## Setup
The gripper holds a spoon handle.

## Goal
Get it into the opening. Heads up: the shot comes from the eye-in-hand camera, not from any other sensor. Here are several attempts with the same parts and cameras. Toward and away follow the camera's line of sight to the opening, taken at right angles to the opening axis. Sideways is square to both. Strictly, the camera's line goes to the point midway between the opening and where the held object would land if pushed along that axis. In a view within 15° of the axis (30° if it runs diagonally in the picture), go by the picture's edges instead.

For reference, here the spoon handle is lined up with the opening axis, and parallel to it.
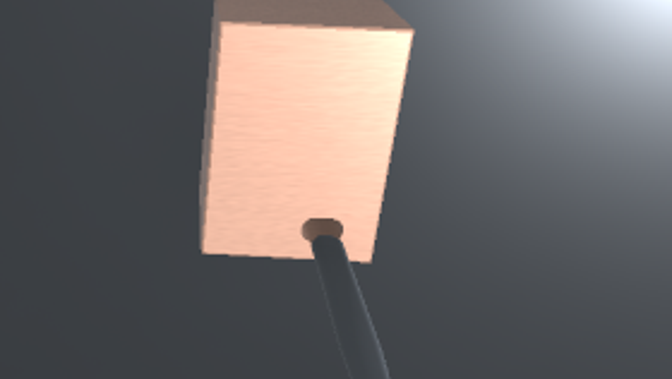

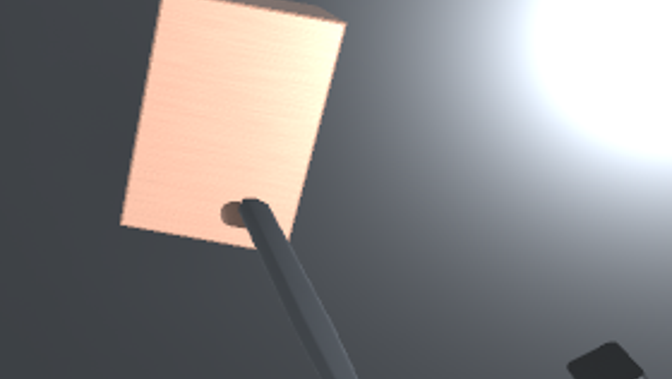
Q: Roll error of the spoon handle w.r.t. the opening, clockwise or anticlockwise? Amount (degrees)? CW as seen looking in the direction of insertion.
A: 1 degree anticlockwise

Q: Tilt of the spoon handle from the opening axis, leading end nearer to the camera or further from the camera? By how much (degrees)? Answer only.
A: 14 degrees nearer

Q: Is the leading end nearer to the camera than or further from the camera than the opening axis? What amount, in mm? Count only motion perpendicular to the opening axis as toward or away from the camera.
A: 6.5 mm nearer
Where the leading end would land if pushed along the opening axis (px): [247, 190]
